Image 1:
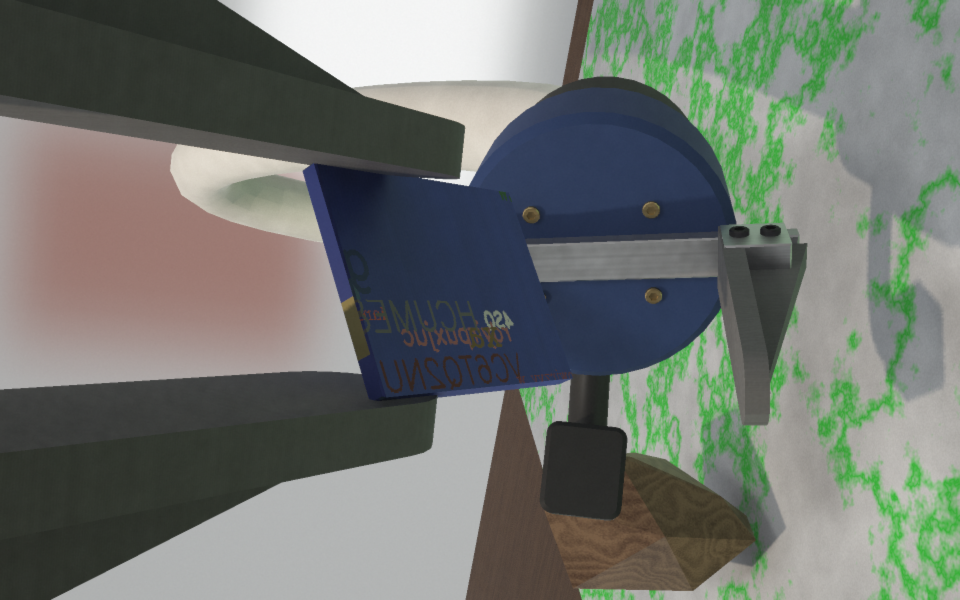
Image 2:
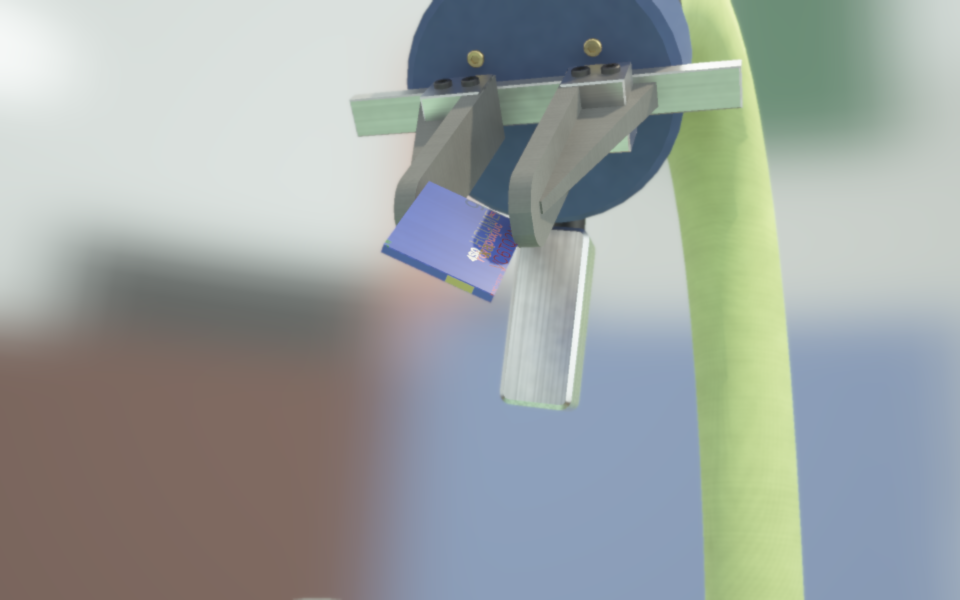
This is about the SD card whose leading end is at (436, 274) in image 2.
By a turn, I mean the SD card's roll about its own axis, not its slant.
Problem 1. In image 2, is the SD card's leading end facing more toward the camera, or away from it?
Toward

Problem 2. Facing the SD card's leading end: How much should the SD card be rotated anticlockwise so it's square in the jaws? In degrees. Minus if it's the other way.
30
